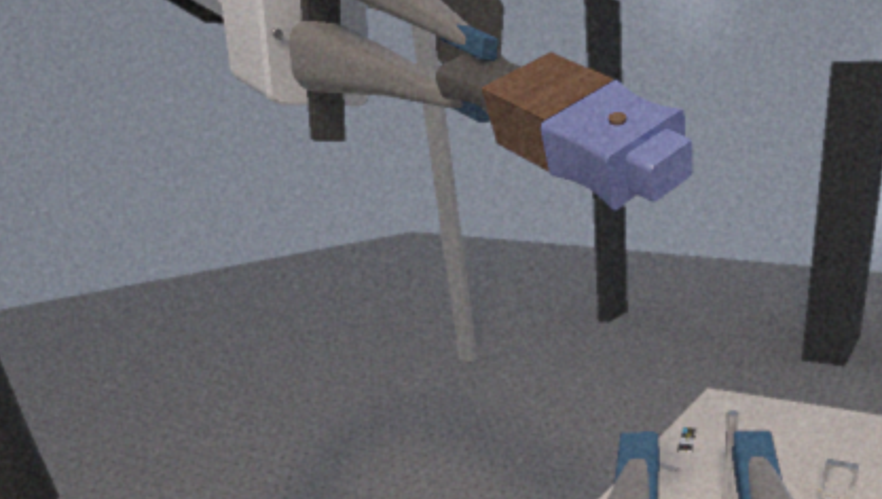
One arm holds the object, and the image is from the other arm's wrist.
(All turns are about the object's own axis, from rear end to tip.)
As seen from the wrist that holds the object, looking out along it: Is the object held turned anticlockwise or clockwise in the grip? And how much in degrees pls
Clockwise, 24°
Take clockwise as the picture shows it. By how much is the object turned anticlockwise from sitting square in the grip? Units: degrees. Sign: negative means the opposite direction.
24
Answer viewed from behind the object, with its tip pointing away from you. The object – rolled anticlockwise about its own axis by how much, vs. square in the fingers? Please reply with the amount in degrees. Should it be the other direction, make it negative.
-24
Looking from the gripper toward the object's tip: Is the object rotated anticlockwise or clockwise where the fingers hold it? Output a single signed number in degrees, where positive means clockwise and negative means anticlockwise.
24
